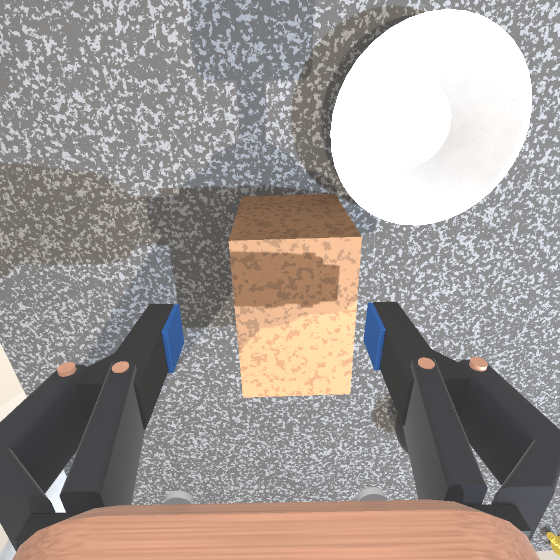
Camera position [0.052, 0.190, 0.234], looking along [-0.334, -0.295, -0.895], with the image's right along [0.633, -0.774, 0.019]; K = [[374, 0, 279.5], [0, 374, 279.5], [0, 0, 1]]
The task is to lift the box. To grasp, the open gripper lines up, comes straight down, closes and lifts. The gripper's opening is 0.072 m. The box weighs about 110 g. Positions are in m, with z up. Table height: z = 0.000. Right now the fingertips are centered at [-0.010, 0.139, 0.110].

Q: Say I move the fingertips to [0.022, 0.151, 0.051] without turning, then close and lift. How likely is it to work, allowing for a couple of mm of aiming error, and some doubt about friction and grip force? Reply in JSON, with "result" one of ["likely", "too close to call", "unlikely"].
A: {"result": "unlikely"}

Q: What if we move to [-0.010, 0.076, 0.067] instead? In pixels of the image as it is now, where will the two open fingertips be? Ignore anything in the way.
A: [298, 340] and [429, 339]

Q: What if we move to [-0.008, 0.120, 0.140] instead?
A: [214, 397] and [428, 394]

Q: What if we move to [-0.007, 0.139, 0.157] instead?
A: [151, 409] and [408, 405]
